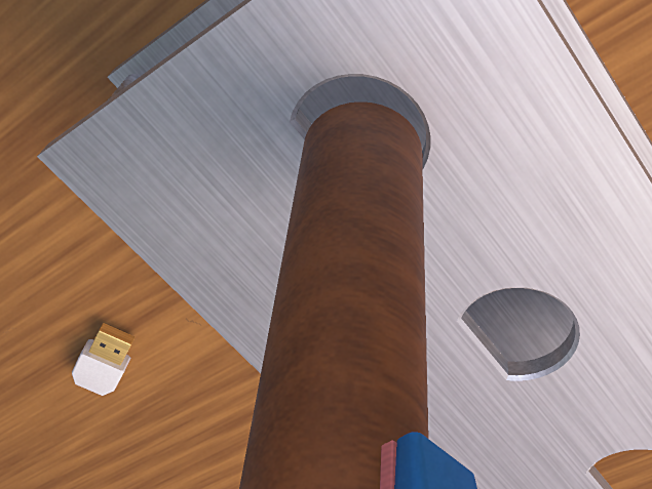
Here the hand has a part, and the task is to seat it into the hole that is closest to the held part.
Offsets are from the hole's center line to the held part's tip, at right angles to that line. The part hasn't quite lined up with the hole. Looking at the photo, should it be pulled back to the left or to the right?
It should be pulled back to the left.
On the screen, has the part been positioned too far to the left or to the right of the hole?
It has been positioned too far to the right.
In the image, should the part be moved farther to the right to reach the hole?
No
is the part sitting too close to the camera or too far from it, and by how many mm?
too far from the camera, 1 mm
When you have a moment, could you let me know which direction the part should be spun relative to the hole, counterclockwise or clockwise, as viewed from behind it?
Clockwise
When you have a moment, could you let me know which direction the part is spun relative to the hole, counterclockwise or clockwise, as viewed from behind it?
Counterclockwise
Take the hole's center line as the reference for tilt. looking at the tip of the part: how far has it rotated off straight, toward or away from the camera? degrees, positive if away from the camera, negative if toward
-3°
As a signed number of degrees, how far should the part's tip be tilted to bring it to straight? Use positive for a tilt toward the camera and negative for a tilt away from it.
-3°
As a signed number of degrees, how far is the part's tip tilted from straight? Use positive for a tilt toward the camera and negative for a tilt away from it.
+3°
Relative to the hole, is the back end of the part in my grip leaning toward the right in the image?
Yes
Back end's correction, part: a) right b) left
b
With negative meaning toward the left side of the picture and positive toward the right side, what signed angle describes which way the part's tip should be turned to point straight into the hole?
+4°
